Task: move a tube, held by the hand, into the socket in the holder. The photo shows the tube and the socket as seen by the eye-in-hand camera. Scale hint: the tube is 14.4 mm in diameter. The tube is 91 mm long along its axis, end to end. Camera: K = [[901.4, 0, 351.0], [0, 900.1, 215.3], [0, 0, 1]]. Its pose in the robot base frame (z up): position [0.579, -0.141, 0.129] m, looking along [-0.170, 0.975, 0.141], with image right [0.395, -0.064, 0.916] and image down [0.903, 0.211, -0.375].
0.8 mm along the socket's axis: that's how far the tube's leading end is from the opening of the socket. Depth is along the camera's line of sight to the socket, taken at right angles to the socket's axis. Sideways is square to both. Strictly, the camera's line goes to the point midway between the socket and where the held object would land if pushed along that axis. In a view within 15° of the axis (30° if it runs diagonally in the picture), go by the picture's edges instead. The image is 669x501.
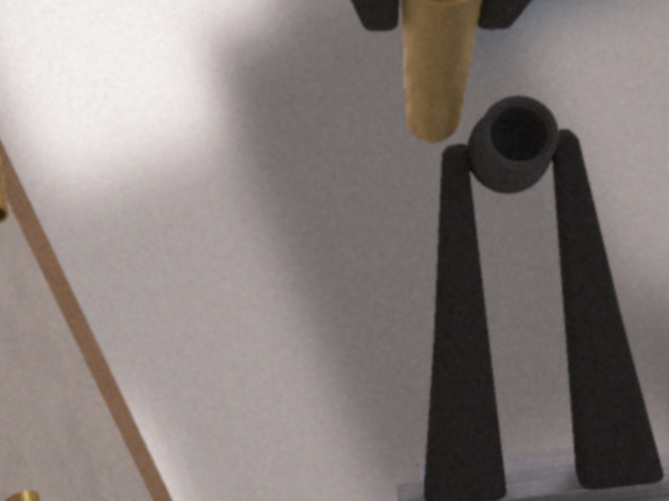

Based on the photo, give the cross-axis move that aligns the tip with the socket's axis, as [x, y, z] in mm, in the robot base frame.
[13.1, -1.9, 19.0]
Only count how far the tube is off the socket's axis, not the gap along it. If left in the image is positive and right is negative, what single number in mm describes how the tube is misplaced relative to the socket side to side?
+22.7 mm
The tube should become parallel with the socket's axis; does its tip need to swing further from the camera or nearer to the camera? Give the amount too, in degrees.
nearer, 1°
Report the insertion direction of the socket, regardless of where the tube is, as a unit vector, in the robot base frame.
[0.00, 1.00, 0.10]
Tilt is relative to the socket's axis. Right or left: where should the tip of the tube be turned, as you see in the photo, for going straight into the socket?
left
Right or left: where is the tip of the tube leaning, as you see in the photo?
right
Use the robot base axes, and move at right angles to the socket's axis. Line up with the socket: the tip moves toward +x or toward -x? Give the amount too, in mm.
+x, 13.1 mm
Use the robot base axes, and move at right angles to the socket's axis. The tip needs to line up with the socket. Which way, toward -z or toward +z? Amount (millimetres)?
+z, 19.0 mm
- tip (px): [432, 116]
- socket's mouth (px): [519, 132]
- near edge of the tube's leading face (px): [422, 141]
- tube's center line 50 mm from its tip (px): [437, 50]
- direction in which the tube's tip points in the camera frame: [0.07, 0.17, 0.98]
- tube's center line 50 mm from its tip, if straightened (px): [447, 49]
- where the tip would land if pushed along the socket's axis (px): [432, 117]
